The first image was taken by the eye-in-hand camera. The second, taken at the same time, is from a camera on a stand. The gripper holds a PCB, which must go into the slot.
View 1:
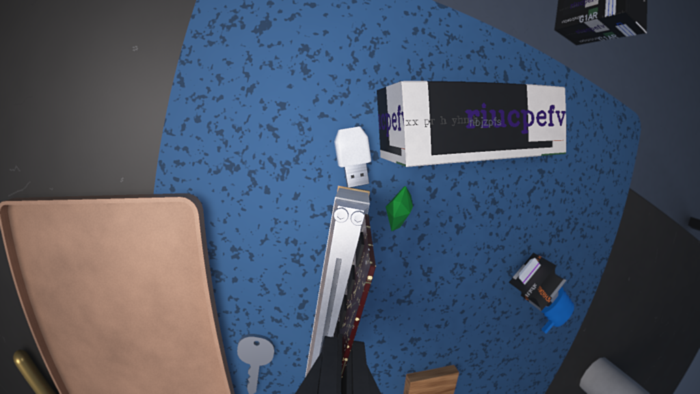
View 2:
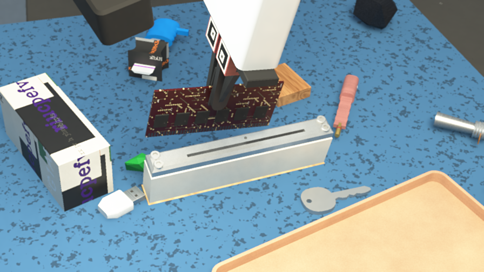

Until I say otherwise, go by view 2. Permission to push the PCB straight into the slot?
No. Tilt the PCB's tail end 4.5° to the left and 5.8° nearer to the camera, pivoting on its leading end. Turn it 2.4° anticlockwise, as seen from its tail end. Shift the PCB 28 mm to the right and 9 mm further from the camera. Then push it straight in.

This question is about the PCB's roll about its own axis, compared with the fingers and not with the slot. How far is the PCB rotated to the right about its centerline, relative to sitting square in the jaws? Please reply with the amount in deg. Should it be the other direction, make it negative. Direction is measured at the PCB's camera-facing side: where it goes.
-0.6

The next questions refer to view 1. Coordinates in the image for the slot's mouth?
(325, 336)

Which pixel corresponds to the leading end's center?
(342, 305)

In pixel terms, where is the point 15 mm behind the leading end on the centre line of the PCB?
(342, 326)

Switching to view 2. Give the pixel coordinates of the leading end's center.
(208, 130)

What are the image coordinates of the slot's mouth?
(247, 142)

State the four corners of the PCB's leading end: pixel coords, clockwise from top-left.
(148, 135), (264, 124), (265, 126), (148, 137)

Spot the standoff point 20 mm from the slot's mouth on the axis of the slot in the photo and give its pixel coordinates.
(251, 124)

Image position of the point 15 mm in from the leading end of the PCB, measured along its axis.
(213, 115)

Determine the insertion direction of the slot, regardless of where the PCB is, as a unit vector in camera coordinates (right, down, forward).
[-0.14, 0.62, 0.77]

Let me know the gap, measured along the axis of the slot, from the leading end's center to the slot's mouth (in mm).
16 mm

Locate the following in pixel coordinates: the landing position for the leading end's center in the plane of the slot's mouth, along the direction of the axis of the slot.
(206, 145)

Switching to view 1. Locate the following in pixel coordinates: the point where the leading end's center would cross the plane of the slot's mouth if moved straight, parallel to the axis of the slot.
(344, 290)

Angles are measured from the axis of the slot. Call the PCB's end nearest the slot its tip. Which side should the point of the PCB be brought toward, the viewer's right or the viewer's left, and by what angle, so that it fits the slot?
The viewer's right, 2.7°

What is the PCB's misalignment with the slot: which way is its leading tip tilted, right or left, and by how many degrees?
Left, 2.7 degrees

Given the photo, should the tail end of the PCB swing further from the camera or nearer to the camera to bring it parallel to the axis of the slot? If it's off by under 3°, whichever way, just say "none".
Nearer

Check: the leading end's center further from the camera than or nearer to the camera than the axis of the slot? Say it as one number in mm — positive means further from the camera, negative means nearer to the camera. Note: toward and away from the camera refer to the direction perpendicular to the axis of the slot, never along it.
-29

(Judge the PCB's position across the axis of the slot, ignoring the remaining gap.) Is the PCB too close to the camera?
Yes.
